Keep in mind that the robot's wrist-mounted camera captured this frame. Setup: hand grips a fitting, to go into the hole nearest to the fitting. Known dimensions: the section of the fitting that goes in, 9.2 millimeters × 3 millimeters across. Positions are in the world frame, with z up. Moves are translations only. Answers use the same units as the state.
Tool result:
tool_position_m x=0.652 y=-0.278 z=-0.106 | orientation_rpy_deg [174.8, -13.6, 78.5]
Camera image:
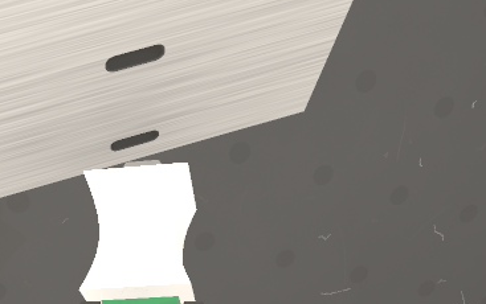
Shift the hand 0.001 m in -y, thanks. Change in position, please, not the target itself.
x=0.000 y=-0.001 z=0.000
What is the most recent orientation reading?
[174.8, -13.6, 78.5]
